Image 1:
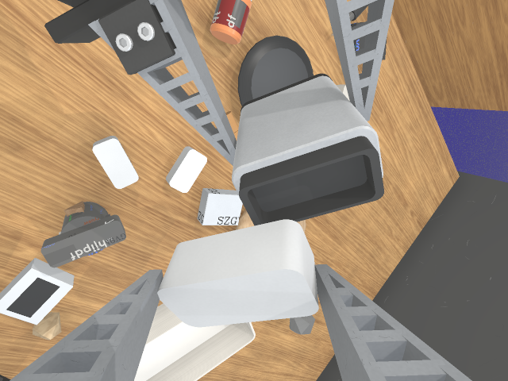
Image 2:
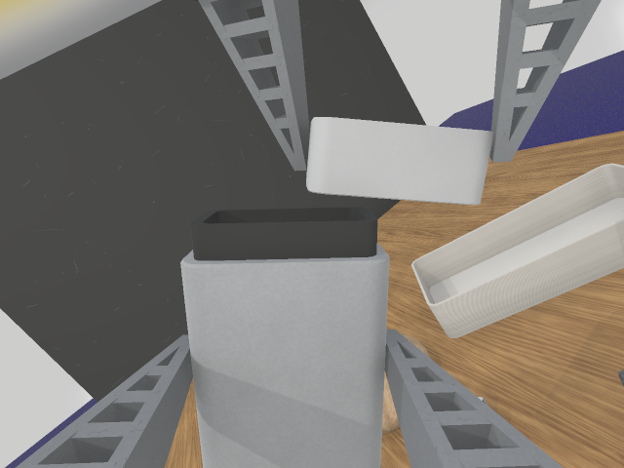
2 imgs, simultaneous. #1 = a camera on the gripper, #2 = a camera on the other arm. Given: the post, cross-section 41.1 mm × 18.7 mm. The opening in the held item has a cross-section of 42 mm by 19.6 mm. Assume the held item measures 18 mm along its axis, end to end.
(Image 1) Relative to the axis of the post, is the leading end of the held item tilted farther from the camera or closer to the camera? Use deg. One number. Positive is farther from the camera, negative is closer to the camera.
-1
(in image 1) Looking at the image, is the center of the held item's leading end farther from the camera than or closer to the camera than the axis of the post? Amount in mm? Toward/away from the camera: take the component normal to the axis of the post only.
farther, 21.4 mm
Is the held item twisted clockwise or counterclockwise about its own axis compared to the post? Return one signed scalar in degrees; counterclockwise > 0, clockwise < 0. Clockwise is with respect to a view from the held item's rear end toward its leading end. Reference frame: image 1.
1
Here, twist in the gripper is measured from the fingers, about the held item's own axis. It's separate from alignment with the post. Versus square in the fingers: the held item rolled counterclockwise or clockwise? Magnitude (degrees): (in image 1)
counterclockwise, 22°
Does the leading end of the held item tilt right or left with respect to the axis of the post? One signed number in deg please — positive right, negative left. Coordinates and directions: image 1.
5
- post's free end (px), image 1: (310,194)
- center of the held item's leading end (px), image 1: (243,253)
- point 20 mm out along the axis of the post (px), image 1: (324,244)
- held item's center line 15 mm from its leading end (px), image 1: (236,293)
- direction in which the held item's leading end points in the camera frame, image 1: [0.11, -0.60, 0.79]
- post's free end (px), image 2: (286,214)
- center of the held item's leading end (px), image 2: (387,193)
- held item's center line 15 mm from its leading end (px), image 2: (394,138)
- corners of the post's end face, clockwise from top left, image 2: (186,225), (209,209), (364,206), (380,221)
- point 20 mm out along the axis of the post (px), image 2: (283,127)
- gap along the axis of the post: 2.7 mm
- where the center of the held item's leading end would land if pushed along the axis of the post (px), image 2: (386,203)
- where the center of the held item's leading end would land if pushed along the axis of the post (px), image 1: (243,247)
